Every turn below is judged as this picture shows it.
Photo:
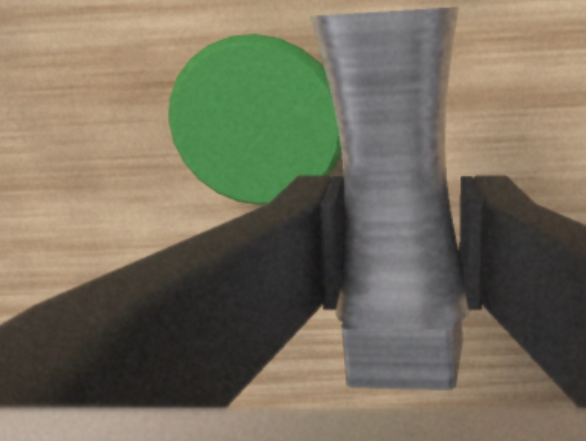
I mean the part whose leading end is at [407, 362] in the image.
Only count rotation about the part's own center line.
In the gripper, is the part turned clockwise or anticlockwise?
clockwise
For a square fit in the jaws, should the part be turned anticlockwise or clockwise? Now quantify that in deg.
anticlockwise, 9°
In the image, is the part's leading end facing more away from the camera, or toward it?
away
